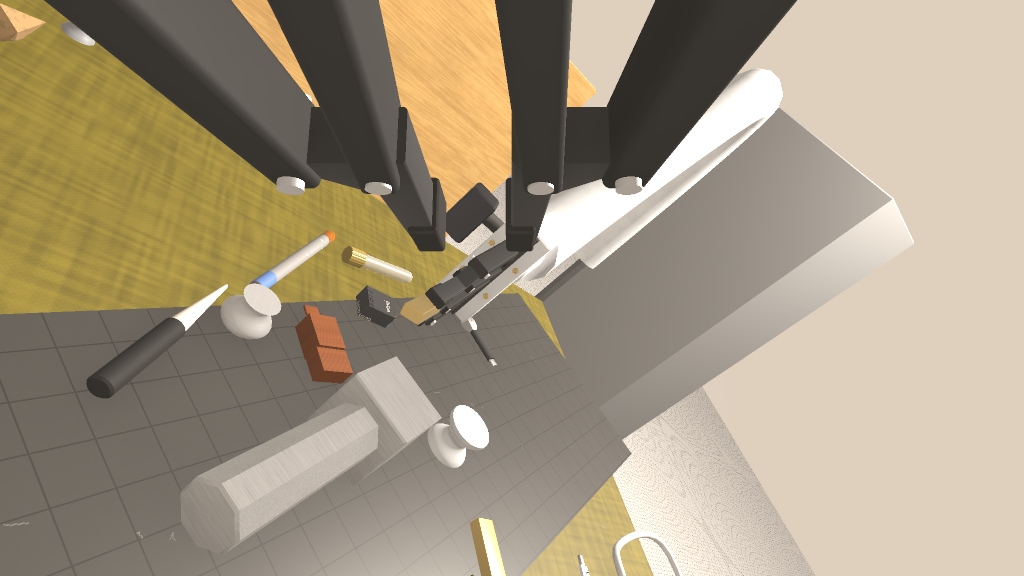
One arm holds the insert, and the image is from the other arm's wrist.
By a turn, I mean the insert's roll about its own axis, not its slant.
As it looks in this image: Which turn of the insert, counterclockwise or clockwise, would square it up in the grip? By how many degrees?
Clockwise, 20 degrees

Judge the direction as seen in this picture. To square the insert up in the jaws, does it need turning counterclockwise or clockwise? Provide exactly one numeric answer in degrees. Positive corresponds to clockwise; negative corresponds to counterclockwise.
20

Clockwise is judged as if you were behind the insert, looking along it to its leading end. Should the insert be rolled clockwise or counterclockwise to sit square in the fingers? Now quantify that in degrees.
Counterclockwise, 20 degrees
